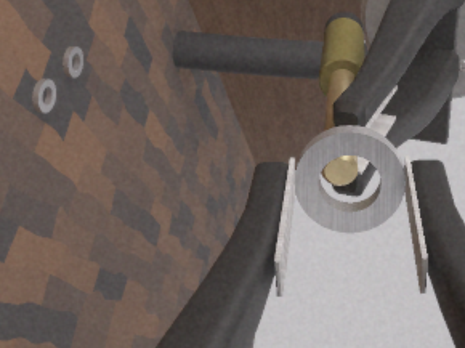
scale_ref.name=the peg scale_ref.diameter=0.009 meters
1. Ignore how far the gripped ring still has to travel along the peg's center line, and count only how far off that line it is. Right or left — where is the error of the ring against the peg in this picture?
Right

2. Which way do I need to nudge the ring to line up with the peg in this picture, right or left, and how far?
Left, 2.6 mm

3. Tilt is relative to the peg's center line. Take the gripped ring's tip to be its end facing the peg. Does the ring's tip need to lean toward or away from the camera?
It needs to lean toward the camera.
